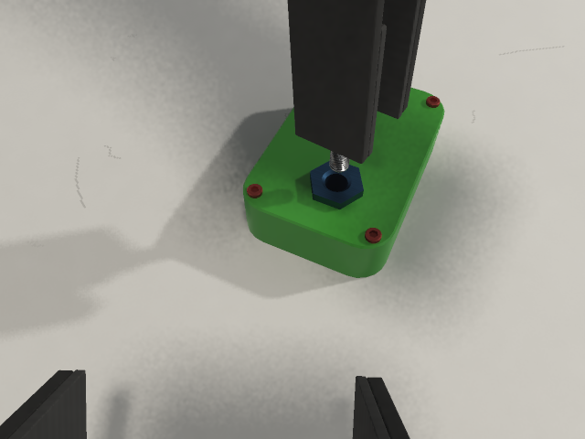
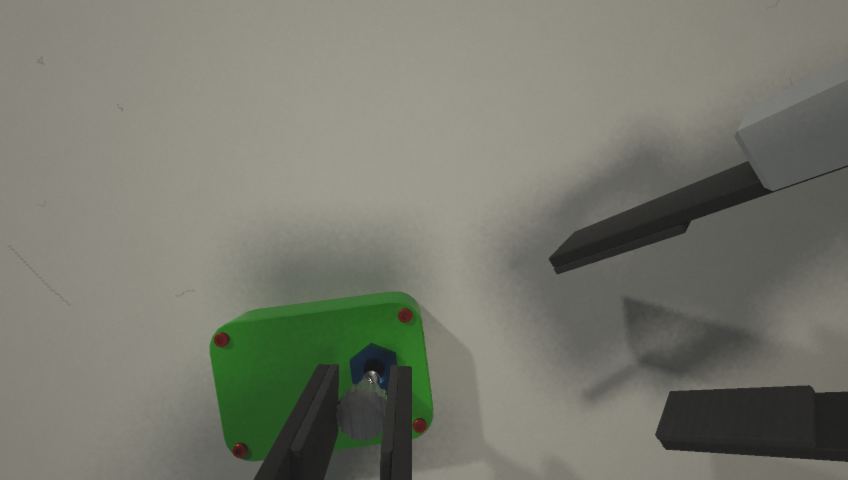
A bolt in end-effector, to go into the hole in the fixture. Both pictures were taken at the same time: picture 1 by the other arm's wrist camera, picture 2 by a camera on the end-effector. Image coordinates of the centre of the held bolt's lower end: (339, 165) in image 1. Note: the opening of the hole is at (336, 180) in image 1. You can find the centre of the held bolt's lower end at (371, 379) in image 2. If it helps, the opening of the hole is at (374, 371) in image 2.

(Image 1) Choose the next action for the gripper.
It's lined up and straight, so guide it straight in.
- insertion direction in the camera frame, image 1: [0.00, 0.57, 0.82]
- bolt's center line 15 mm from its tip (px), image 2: (366, 401)
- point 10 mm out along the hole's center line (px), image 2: (371, 383)
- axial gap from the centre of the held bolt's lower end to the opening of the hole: 7.2 mm
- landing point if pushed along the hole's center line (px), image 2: (373, 370)
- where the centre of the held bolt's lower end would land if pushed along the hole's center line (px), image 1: (337, 180)
